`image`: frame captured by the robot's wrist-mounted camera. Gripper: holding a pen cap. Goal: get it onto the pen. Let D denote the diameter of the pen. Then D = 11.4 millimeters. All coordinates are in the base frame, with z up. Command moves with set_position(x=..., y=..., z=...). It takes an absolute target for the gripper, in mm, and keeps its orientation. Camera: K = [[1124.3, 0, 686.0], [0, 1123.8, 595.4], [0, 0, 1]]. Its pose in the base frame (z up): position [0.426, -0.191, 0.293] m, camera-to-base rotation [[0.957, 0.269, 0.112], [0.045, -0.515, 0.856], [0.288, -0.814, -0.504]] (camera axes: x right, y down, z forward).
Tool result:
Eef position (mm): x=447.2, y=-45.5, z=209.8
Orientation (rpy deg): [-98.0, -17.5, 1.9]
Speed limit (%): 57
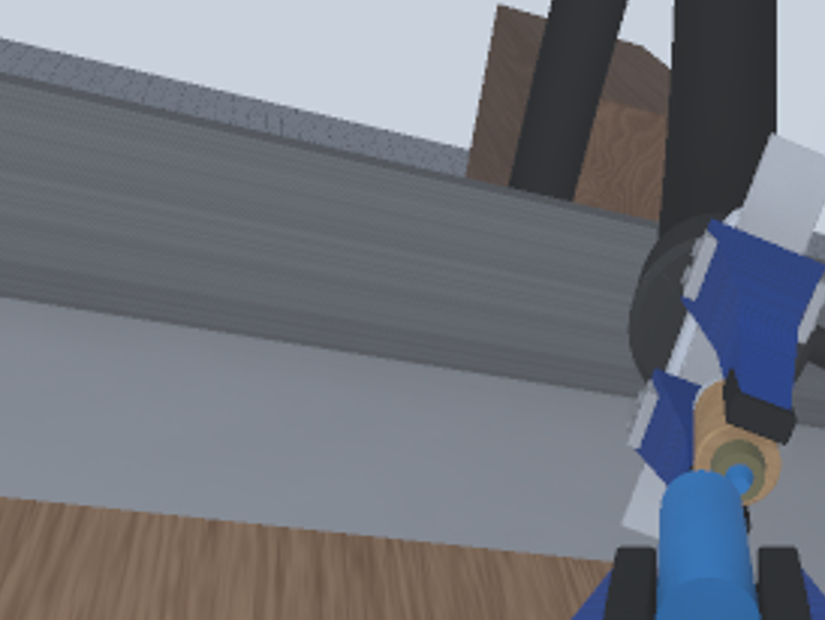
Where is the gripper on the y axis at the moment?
-45.5
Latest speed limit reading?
57%
